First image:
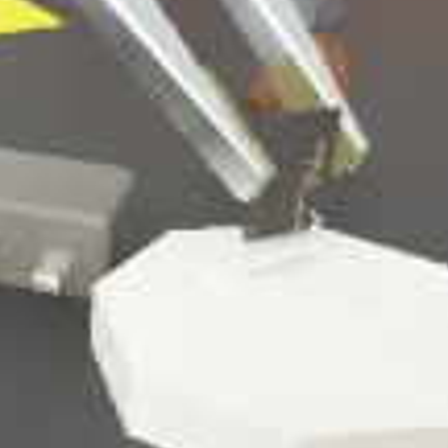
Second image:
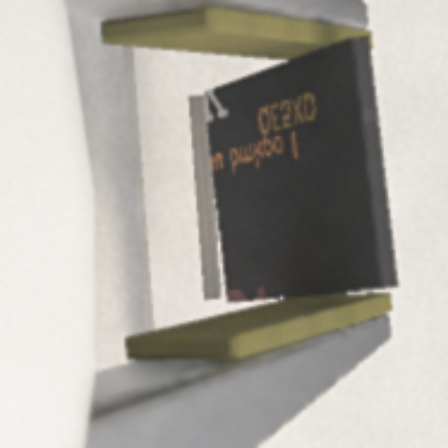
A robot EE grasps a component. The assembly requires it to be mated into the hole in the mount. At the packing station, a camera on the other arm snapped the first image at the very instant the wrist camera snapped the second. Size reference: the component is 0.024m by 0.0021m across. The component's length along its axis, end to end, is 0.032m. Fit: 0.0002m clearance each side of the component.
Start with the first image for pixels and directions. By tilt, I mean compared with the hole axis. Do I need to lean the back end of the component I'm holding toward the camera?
Yes.
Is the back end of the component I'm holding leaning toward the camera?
No.
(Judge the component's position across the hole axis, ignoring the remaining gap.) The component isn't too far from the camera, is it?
Yes, it is.
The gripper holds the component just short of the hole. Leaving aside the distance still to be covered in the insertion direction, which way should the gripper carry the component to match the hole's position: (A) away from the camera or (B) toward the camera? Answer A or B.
B
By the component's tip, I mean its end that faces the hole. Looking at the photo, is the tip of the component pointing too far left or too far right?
It's pointing too far left.
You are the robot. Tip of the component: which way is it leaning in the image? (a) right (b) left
b
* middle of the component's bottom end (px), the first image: [281, 234]
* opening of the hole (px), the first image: [282, 265]
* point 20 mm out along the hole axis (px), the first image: [292, 192]
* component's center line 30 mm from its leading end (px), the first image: [302, 119]
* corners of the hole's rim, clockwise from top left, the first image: [241, 275], [315, 252], [322, 256], [248, 279]
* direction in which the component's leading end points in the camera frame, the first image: [-0.11, 0.94, 0.34]
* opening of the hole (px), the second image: [205, 197]
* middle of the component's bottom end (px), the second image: [222, 196]
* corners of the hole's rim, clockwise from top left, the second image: [188, 94], [206, 94], [222, 298], [203, 300]
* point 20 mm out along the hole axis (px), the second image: [290, 192]
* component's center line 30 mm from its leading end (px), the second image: [364, 164]
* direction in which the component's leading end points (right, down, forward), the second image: [-0.56, 0.11, 0.82]
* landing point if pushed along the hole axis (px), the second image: [191, 198]
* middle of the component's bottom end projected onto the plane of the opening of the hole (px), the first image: [277, 262]
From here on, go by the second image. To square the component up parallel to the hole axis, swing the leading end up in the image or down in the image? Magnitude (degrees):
up, 4 degrees
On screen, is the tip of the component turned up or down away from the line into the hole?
down
